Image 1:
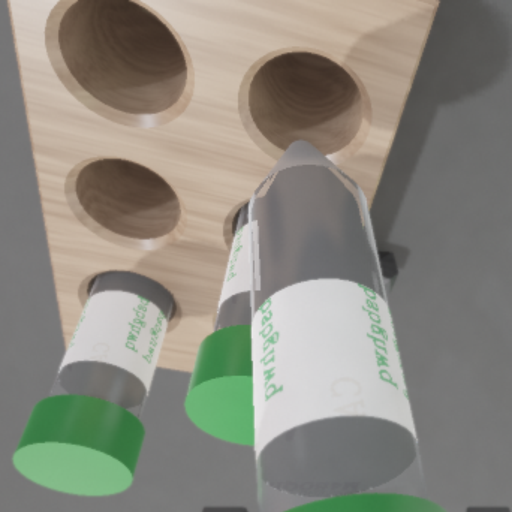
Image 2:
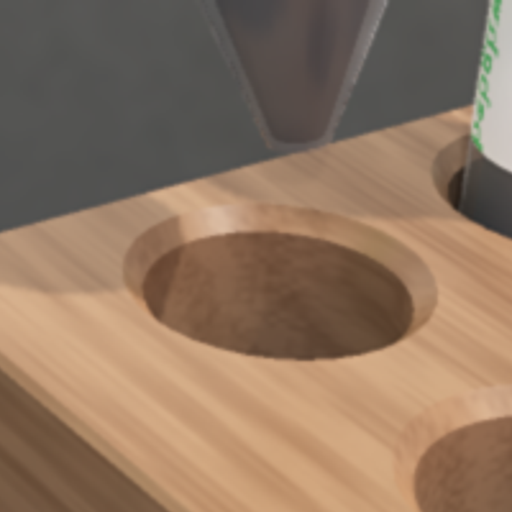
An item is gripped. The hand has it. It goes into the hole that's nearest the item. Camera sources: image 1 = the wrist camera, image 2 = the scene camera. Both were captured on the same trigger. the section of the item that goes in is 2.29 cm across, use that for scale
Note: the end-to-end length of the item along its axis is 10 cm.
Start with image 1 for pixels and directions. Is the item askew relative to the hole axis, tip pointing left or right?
left

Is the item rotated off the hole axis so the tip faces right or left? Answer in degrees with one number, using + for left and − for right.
9

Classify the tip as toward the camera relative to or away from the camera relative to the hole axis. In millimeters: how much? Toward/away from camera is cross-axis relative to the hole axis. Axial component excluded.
away, 0.9 mm

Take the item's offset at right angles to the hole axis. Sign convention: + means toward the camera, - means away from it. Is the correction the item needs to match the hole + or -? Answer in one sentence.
The correction is +.
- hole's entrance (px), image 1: (305, 113)
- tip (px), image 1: (301, 152)
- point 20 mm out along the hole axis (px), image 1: (296, 167)
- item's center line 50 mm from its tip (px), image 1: (323, 331)
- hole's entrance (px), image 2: (280, 277)
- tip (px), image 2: (298, 142)
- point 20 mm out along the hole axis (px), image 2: (301, 76)
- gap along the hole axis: 13.3 mm
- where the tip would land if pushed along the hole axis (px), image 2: (285, 273)
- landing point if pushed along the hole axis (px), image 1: (306, 116)

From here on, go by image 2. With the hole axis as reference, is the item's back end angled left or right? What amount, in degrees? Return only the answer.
left, 8°

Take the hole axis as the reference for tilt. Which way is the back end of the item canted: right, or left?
It's canted left.
